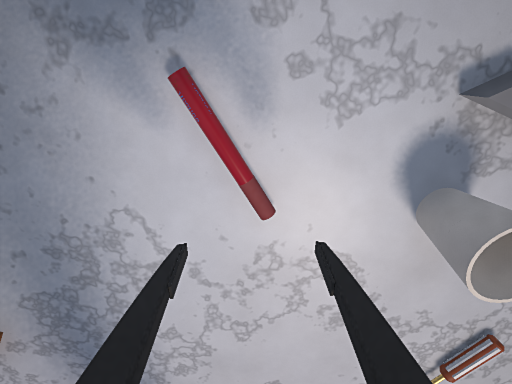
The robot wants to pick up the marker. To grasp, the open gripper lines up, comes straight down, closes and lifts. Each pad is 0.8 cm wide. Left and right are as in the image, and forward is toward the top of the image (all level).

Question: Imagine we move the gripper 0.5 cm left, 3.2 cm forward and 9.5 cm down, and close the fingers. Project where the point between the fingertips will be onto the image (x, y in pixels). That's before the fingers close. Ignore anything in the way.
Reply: (244, 149)

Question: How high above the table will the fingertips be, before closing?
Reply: 0.7 cm

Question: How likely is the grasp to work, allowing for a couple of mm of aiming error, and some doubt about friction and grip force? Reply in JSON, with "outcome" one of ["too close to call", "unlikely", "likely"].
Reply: {"outcome": "too close to call"}

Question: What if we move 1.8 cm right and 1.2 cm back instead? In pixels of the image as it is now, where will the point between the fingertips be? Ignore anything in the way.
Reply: (282, 264)

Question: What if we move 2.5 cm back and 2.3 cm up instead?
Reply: (252, 312)
